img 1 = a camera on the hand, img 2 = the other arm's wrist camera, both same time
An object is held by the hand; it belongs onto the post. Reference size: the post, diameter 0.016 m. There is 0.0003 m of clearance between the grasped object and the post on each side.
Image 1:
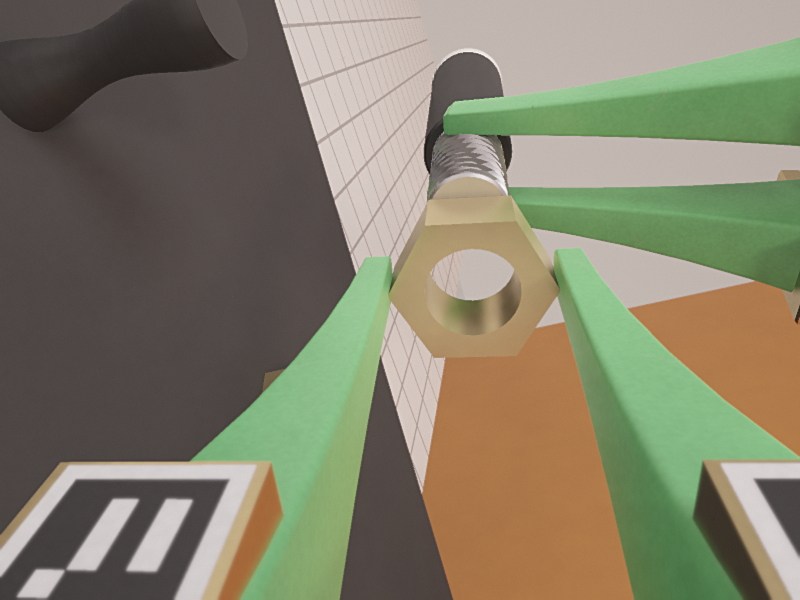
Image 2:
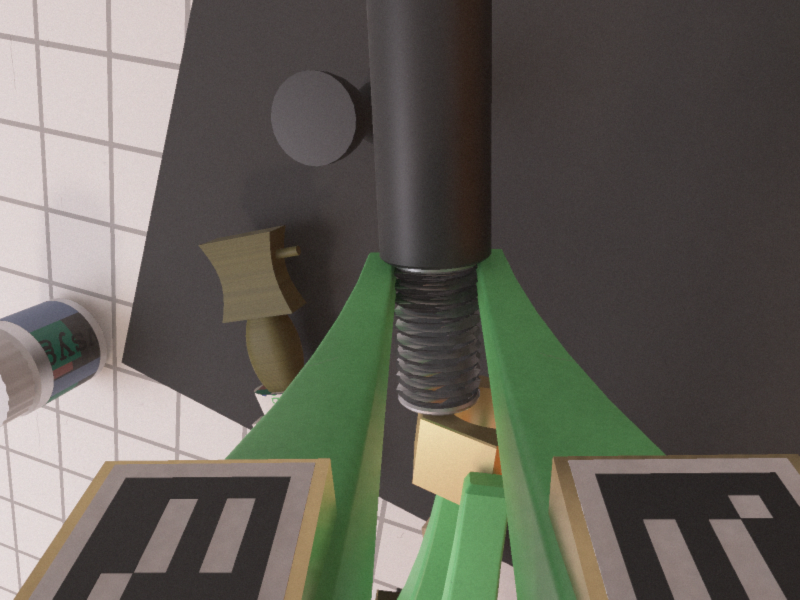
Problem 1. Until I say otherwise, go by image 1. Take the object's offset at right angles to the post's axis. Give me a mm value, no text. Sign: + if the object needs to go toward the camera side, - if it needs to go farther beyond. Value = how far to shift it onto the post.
9.4
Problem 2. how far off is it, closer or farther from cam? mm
farther, 9.4 mm
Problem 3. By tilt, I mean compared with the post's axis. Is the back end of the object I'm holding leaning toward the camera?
Yes.
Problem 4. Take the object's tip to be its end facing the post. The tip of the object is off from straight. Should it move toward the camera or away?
toward
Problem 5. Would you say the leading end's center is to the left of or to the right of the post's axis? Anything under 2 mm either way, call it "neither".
neither
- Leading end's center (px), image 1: (471,261)
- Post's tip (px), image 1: (468,213)
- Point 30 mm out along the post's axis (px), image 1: (469,308)
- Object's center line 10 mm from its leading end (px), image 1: (472,284)
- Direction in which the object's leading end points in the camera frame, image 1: [0.09, -0.46, 0.88]
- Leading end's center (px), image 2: (488,406)
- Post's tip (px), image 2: (438,397)
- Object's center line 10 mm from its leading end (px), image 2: (481,452)
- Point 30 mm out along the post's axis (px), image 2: (442,530)
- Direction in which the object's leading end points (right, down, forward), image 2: [0.10, -0.95, -0.30]
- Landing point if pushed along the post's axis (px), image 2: (488,397)
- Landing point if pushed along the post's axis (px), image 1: (471,256)
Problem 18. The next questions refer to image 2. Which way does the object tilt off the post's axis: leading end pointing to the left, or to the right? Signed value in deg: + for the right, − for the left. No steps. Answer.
8
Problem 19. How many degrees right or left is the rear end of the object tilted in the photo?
8° left.
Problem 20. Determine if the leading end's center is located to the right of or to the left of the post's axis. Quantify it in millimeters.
9.4 mm right
